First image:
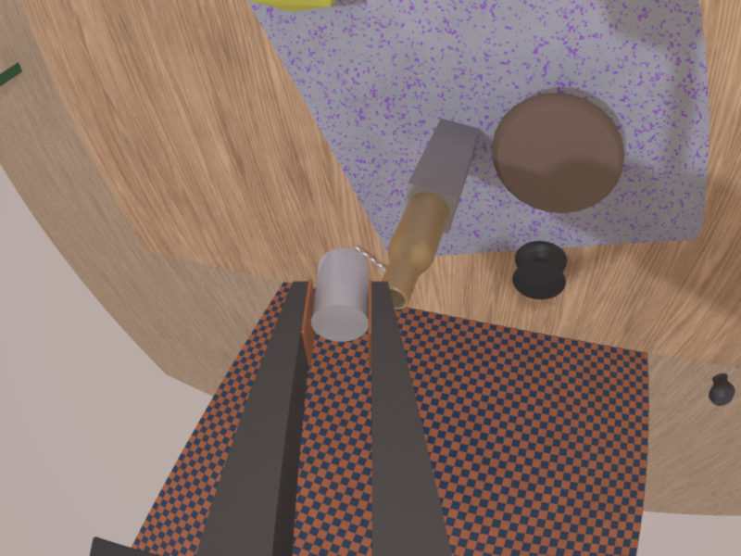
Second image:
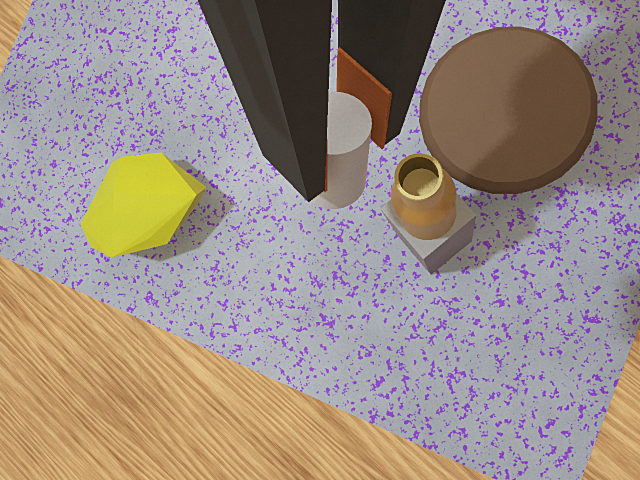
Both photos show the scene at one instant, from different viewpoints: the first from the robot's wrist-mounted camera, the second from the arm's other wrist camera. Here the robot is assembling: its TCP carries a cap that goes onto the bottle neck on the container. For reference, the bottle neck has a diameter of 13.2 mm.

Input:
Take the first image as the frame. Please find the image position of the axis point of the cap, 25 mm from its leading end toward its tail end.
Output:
(340,320)
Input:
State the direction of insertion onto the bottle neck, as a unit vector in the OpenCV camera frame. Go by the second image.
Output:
[0.20, 0.13, 0.97]
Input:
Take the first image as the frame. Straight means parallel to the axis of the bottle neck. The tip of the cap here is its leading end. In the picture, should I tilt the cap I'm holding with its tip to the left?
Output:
No
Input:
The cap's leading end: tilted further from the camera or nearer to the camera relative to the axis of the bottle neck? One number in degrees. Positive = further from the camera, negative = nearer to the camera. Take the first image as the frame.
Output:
12.6
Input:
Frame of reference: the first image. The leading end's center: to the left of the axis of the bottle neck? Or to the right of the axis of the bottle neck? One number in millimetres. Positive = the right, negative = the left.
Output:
-21
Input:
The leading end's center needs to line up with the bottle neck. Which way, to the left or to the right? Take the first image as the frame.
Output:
right
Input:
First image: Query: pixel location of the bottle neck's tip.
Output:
(391,298)
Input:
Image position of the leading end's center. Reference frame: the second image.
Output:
(332,180)
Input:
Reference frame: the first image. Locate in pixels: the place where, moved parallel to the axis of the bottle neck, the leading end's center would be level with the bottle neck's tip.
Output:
(347,260)
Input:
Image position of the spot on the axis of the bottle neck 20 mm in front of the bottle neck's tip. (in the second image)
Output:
(413,157)
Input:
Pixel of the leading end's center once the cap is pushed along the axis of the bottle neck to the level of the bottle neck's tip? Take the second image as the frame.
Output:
(334,183)
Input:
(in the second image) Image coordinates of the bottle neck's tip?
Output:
(418,176)
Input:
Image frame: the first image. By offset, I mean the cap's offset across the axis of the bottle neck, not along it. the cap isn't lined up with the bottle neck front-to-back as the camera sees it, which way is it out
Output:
forward, toward the camera
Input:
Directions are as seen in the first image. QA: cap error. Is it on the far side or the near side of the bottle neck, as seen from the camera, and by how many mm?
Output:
Near side, 9 mm
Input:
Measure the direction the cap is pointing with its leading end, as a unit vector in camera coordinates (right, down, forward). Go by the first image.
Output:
[0.00, -0.69, 0.72]
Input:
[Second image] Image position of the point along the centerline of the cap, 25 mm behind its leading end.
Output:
(333,126)
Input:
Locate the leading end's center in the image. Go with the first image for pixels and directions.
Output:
(343,267)
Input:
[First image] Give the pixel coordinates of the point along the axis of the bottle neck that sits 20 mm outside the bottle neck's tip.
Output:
(374,340)
